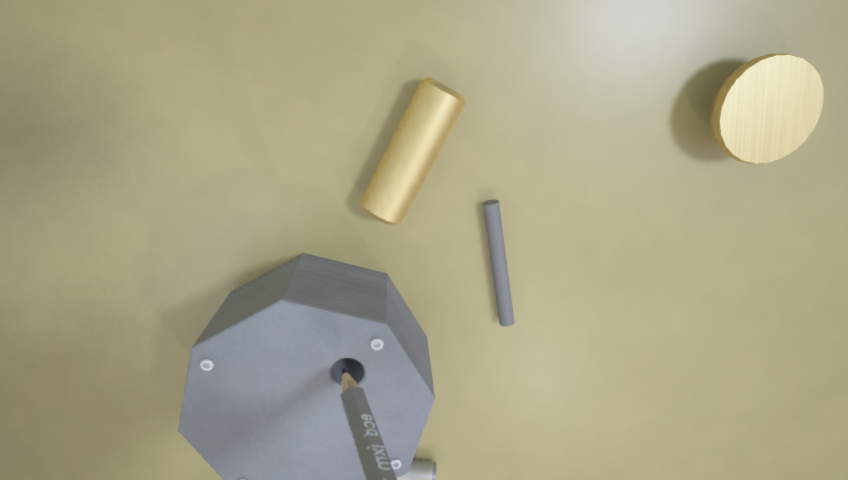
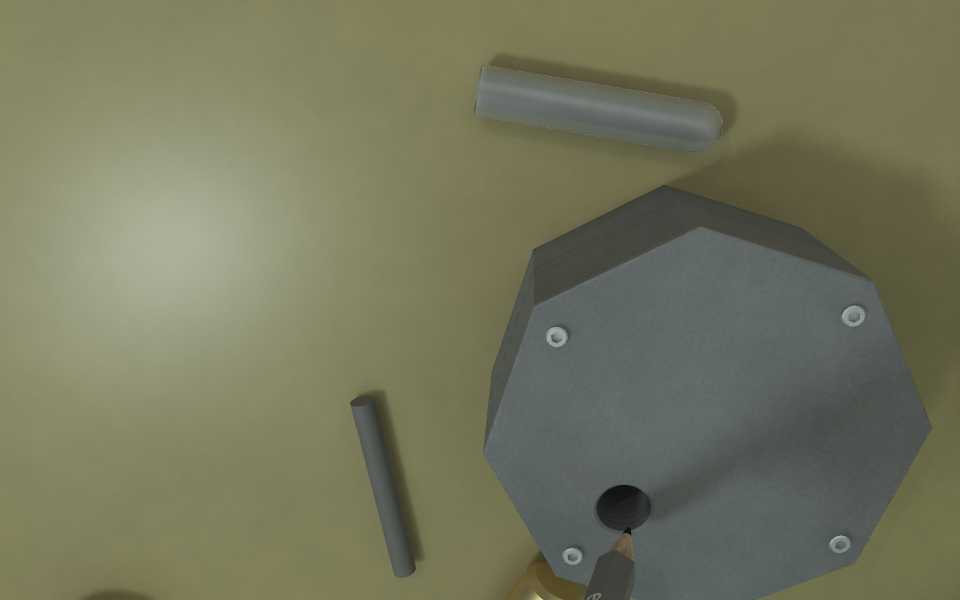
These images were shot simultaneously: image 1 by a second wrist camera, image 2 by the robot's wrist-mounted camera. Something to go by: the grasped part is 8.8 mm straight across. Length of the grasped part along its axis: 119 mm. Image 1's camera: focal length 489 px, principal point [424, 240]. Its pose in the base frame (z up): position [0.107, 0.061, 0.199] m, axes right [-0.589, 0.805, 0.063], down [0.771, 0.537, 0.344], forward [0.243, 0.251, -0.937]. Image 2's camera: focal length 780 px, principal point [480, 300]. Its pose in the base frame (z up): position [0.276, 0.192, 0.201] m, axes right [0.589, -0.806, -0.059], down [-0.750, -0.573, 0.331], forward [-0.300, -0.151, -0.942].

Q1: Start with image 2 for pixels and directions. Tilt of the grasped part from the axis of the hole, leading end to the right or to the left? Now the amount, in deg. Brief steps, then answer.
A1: Leading end at [628, 528]
20 mm back along its center line: [612, 581]
If it were straight, that would be at [640, 588]
The difference has a component of 26.2 px to the left
At about 4.9 px/mm, that's 26.2 / 4.9 = 5.3 mm
Its tail end leans asin(5.3 / 20) = 15° that way, so its leading end points to the right
Answer: 15° right
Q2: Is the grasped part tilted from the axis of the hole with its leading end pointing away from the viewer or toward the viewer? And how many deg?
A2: 6° away
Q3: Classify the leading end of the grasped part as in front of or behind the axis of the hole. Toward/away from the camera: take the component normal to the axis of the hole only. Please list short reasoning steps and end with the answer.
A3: Image 2: leading end at [628, 528], hole at [624, 509]
Image 1: leading end at [343, 369], hole at [347, 373]
Let g be the gap along the axis, d the offset away from image 2's camera, and s the offset to the right in image 2
s ≈ 0.3 mm
In image 2 it looks 4.3 mm out along the axis: 0.57 g + 0.82 d = 4.3
In image 1 it looks -1.1 mm out along the axis: 0.58 g - 0.75 d + 0.31 s = -1.1
Solving: g = 2.5 mm, d = 3.5 mm
Answer: behind
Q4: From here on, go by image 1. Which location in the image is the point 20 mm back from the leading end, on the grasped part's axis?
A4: [355, 405]
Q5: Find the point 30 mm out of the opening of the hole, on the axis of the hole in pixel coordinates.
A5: [339, 431]
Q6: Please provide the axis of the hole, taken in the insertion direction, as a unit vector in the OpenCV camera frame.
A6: [-0.06, -0.34, 0.94]
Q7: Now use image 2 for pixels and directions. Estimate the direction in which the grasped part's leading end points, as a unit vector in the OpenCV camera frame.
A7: [0.34, -0.28, 0.90]
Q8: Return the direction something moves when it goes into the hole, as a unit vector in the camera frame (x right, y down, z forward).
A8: [0.06, -0.33, 0.94]
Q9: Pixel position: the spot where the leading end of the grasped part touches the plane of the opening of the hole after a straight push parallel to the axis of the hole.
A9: [627, 522]
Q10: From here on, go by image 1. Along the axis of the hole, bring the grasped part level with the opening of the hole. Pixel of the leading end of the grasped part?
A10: [344, 365]
